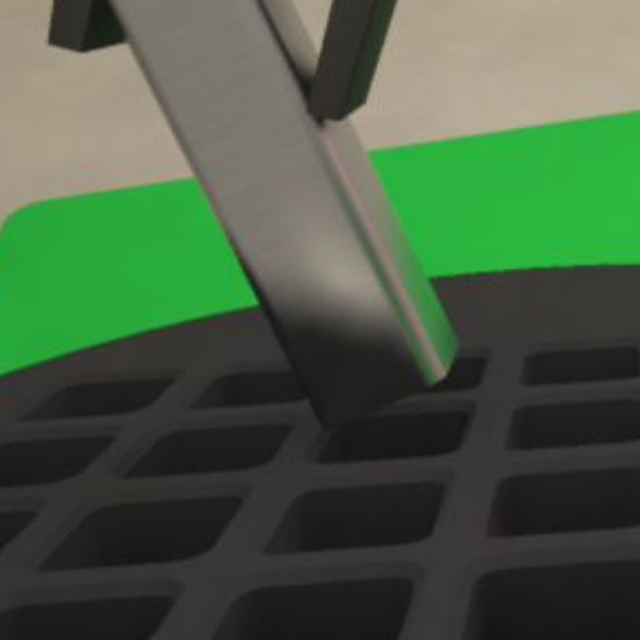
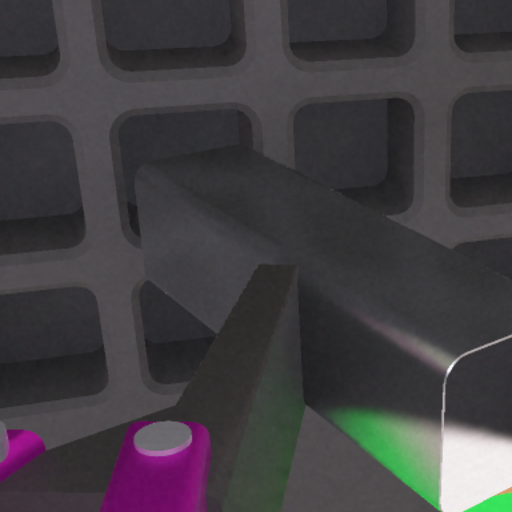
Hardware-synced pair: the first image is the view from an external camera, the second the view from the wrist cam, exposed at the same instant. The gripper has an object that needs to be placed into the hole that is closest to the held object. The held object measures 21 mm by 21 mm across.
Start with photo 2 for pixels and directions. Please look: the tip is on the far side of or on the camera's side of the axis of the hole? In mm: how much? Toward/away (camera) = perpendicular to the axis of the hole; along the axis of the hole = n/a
far side, 4.3 mm
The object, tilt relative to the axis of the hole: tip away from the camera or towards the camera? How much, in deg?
towards, 6 degrees
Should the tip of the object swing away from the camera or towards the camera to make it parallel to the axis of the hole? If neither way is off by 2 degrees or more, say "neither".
away
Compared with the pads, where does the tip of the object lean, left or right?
left
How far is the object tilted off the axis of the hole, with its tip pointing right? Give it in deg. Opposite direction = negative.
-20
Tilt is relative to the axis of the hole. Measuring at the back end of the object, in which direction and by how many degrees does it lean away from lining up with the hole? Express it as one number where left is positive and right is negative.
-20°
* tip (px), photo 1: [394, 386]
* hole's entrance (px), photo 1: [394, 429]
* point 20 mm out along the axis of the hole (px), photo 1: [382, 307]
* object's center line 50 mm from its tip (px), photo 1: [253, 102]
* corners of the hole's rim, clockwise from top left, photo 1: [339, 410], [470, 401], [454, 451], [308, 462]
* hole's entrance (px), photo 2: [191, 178]
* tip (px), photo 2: [199, 213]
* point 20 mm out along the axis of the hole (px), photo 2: [206, 218]
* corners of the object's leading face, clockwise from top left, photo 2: [131, 164], [251, 140], [258, 256], [146, 287]
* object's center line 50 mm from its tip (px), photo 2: [381, 329]
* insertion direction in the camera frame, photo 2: [-0.31, -0.43, 0.85]
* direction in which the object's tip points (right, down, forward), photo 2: [-0.63, -0.38, 0.68]
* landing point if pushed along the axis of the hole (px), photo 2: [195, 202]
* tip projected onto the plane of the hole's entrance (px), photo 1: [397, 420]
